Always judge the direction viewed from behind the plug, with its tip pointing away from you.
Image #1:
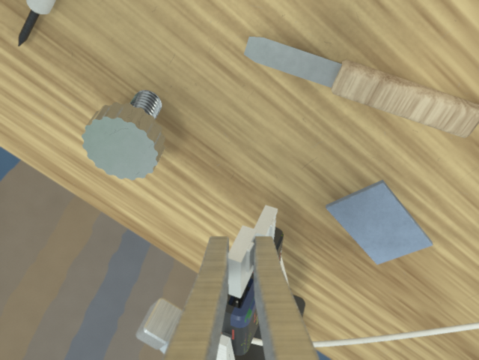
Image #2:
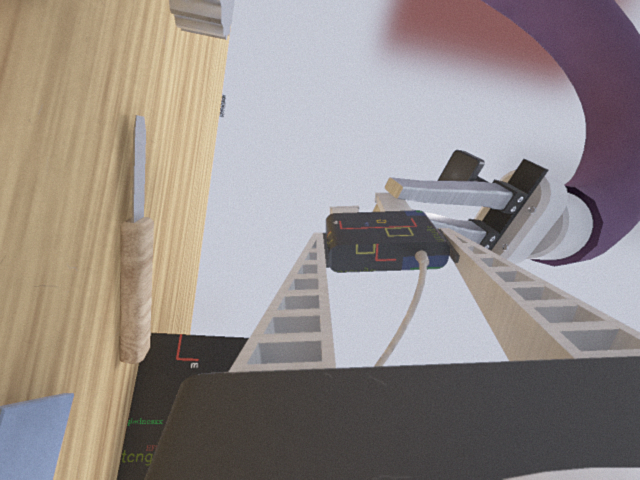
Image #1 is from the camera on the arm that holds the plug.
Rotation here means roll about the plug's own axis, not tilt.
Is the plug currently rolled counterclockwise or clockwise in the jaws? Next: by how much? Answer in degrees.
21.9 degrees clockwise
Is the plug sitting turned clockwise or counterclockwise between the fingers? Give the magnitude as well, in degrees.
21.9 degrees clockwise
